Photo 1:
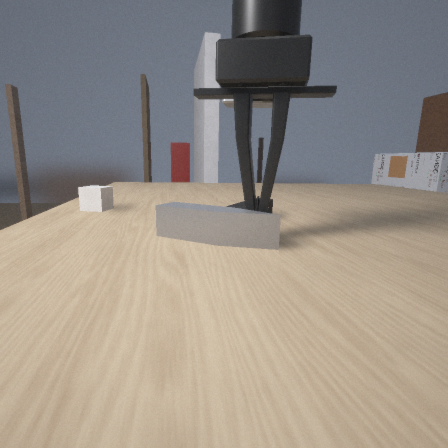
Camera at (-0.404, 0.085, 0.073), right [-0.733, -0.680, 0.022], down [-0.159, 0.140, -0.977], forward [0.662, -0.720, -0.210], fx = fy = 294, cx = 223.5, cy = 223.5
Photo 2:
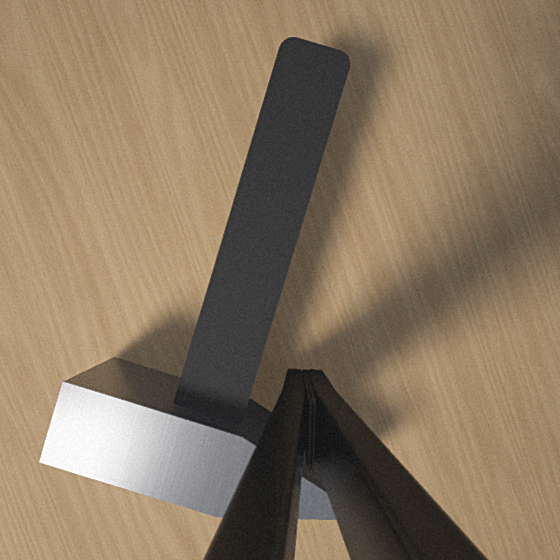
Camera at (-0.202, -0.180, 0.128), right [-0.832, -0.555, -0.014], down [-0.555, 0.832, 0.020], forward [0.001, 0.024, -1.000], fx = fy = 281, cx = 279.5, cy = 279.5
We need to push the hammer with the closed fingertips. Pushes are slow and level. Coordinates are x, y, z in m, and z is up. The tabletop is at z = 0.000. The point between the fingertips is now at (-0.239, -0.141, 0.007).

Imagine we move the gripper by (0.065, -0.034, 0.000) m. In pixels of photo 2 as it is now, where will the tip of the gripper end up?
(221, 246)

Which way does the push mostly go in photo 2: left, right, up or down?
up

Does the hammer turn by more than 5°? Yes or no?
Yes

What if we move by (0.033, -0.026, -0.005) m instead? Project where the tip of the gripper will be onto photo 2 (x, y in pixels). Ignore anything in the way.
(274, 302)
